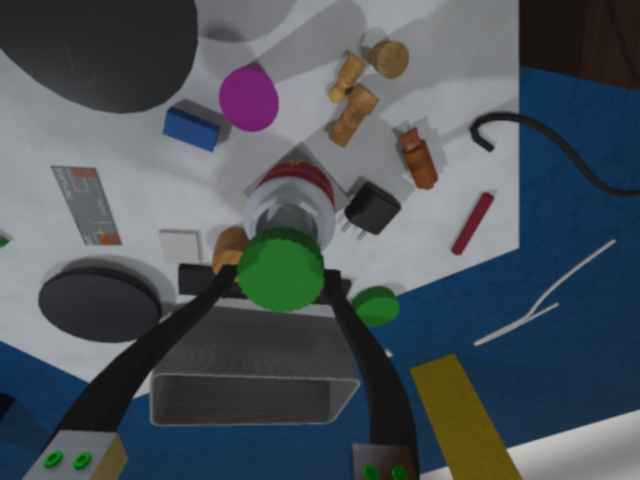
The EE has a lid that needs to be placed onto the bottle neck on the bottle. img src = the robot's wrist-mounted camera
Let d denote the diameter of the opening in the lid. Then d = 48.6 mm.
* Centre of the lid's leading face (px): (283, 263)
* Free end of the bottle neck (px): (286, 233)
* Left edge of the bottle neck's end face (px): (250, 223)
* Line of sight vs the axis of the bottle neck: 26.1 degrees
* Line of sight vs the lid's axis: 31.8 degrees
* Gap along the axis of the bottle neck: 0.9 mm
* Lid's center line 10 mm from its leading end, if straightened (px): (281, 271)
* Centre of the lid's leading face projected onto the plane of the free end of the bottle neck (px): (284, 262)
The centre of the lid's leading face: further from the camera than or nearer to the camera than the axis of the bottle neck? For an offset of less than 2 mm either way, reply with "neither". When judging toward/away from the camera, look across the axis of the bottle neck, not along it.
Further
